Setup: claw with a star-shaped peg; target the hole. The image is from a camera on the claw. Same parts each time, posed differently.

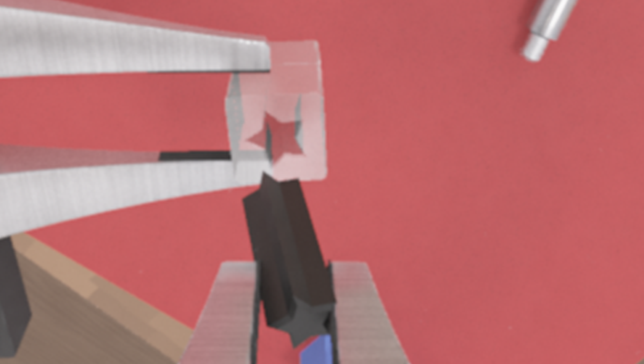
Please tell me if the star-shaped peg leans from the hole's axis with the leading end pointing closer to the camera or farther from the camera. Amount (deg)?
6° closer
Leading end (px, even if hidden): (272, 193)
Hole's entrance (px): (277, 139)
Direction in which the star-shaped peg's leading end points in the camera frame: [-0.20, -0.67, 0.71]
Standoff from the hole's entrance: 22.7 mm

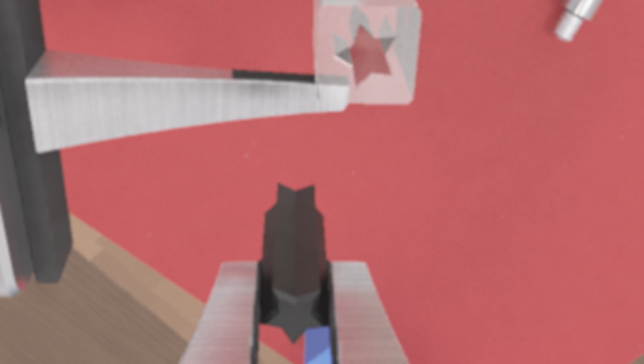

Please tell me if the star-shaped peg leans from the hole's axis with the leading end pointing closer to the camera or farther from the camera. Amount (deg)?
0°
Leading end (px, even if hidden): (294, 203)
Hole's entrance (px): (367, 56)
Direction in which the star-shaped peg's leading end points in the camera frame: [-0.05, -0.60, 0.80]
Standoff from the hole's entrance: 25.1 mm

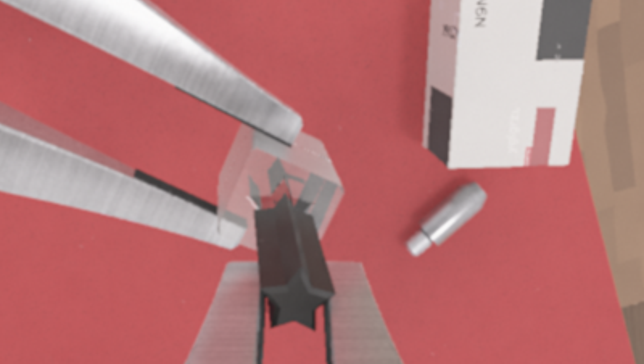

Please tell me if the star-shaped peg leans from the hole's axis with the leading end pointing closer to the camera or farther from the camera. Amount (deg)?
0°
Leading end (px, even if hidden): (281, 220)
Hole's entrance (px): (280, 211)
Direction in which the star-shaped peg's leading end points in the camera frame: [-0.13, -0.46, 0.88]
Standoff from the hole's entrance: 5.7 mm
